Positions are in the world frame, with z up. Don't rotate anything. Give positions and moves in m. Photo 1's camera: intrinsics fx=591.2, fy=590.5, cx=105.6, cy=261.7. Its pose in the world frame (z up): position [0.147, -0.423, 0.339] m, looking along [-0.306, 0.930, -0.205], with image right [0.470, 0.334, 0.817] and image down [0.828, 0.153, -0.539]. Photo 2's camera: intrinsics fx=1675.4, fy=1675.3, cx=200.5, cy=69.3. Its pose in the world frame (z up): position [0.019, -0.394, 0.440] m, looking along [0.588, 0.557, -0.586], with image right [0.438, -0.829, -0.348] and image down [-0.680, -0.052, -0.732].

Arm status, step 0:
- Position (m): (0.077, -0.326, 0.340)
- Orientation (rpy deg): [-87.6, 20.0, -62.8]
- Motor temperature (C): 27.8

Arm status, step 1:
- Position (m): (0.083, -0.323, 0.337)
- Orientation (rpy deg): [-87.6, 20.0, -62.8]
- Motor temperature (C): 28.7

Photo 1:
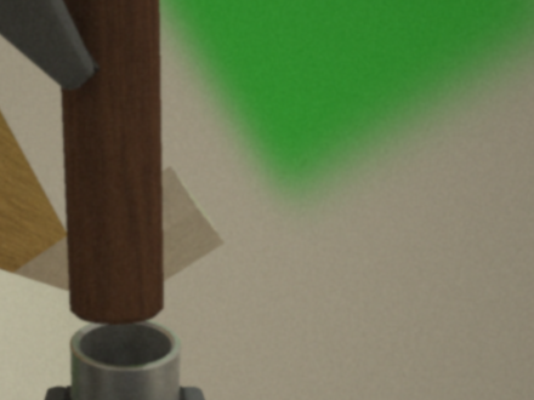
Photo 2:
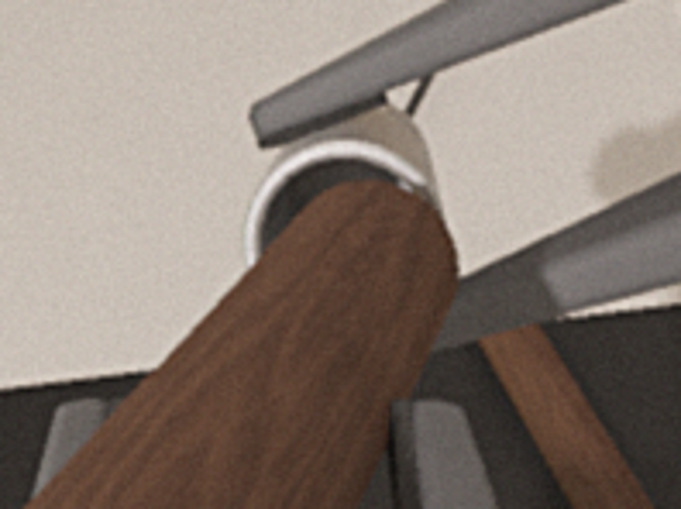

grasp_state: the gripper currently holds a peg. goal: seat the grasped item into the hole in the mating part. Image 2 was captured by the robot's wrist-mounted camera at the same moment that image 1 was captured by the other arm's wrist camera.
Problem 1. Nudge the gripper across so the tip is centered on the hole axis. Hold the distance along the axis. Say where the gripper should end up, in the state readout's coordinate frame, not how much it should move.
(0.082, -0.320, 0.339)
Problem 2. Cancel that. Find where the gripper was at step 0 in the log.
(0.077, -0.326, 0.340)
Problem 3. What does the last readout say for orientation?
[-87.6, 20.0, -62.8]
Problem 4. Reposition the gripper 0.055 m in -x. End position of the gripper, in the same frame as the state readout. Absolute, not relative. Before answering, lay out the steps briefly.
Now at (0.083, -0.323, 0.337)
Move by (-0.055, 0.000, 0.000)
x: 0.083 - 0.055 = 0.028
y: -0.323 + 0.000 = -0.323
z: 0.337 + 0.000 = 0.337
Answer: (0.028, -0.323, 0.337)
